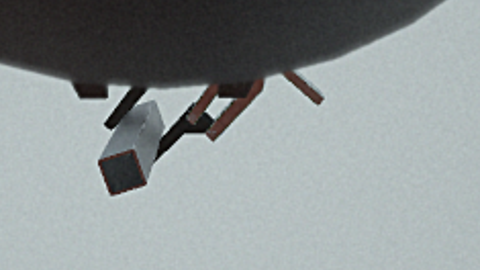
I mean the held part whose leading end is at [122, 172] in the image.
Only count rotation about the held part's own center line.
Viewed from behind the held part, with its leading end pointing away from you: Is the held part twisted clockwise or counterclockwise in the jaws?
Counterclockwise

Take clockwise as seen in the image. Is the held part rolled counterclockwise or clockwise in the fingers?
Clockwise
